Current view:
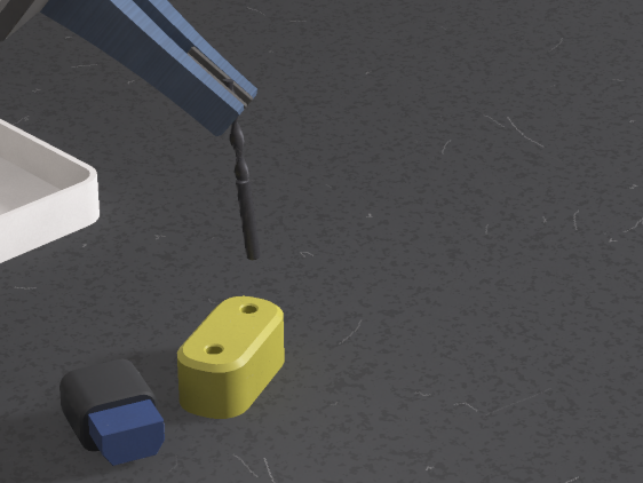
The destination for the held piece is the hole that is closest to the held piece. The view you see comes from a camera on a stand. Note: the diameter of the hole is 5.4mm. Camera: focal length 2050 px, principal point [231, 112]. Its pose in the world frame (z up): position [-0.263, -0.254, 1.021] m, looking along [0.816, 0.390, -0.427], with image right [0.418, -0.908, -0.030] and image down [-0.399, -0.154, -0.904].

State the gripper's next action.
Swing the held piece's top 6° to the right and 4° toward the viewer, pivoting on its lower end. Shift the held piece 2 mm to the left and 1 mm toward the viewer. Then guide it straight in.
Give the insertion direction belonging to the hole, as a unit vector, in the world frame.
[0.00, 0.00, -1.00]
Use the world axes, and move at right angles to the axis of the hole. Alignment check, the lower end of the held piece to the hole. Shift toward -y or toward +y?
+y
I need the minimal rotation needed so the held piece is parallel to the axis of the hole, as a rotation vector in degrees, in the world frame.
[7, -1, 0]
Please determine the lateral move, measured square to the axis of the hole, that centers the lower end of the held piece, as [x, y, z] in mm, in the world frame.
[-1.4, 1.6, 0.0]
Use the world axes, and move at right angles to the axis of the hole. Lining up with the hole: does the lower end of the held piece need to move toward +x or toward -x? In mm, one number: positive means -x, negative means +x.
1
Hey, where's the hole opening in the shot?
[248, 308]
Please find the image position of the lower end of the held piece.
[253, 257]
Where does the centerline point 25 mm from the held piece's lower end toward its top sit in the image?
[243, 188]
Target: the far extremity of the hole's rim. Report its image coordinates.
[248, 304]
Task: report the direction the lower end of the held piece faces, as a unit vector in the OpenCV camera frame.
[0.13, 0.92, 0.36]
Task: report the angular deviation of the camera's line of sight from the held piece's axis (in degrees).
65
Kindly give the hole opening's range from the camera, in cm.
68.3 cm
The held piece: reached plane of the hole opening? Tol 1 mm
No
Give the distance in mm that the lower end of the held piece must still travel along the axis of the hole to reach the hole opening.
19 mm
